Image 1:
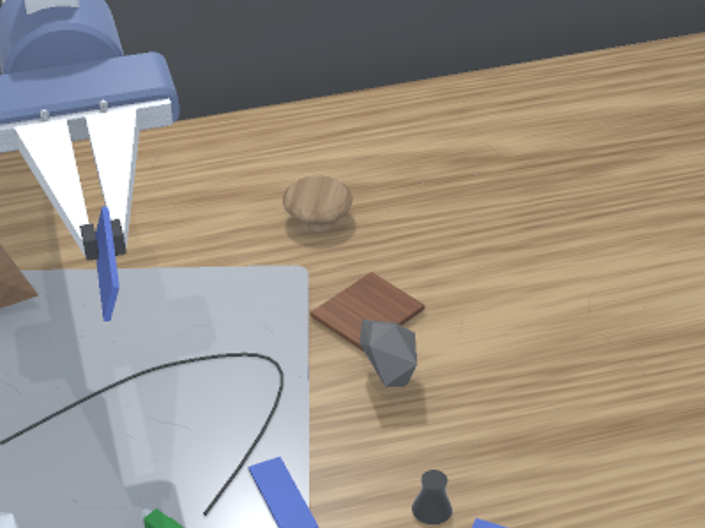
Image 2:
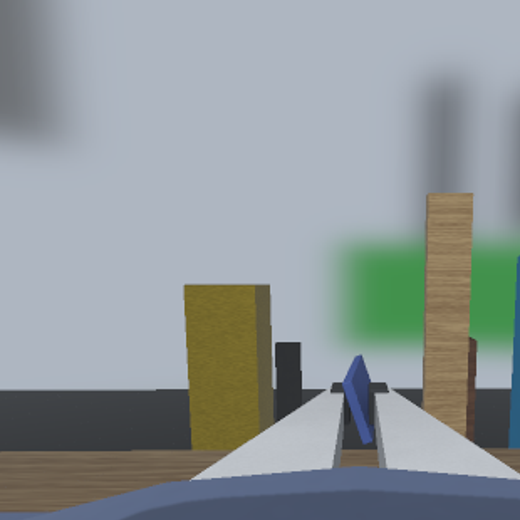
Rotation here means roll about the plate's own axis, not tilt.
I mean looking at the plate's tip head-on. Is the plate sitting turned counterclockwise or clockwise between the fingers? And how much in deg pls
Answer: clockwise, 19°
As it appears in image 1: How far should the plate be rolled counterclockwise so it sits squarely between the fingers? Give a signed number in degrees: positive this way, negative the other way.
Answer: +19
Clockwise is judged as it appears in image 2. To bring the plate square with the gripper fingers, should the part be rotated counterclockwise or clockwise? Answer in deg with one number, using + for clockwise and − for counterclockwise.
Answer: +19
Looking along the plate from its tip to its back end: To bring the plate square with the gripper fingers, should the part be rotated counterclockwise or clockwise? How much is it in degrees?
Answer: counterclockwise, 19°
